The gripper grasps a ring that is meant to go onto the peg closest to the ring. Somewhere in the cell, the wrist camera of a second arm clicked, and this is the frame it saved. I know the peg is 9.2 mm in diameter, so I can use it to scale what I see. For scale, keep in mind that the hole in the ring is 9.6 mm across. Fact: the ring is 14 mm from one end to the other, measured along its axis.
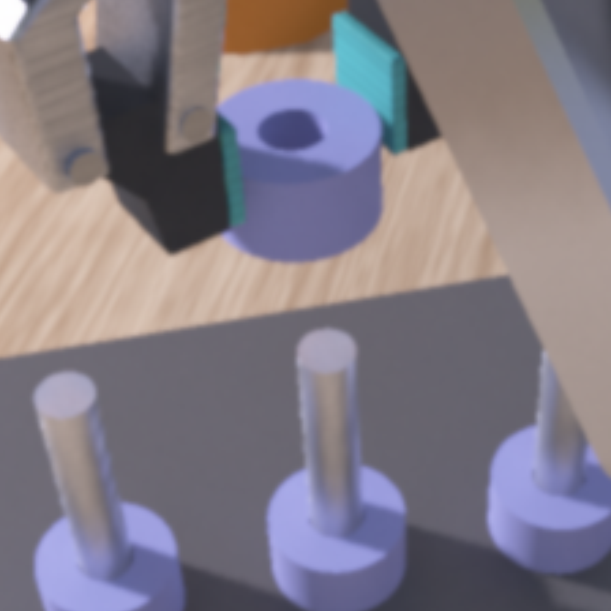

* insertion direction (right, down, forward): [0.00, 0.62, 0.78]
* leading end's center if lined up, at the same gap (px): (318, 215)
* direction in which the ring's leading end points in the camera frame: [0.01, 0.68, 0.73]
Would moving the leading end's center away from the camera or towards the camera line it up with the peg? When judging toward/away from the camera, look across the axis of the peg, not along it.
towards
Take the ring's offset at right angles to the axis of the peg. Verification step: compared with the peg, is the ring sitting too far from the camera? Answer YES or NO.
YES
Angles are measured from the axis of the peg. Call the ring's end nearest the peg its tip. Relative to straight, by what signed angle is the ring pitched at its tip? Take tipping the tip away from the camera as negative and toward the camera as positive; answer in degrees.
+4°
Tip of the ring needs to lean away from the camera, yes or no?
Yes
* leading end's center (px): (298, 209)
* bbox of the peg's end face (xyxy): [296, 329, 356, 373]
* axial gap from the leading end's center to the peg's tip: 2.81 cm
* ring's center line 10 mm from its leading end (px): (294, 151)
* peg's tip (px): (326, 350)
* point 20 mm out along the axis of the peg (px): (320, 257)
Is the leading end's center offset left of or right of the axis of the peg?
left
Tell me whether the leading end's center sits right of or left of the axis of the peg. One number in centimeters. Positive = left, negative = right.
0.27
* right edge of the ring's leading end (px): (382, 204)
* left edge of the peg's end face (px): (296, 352)
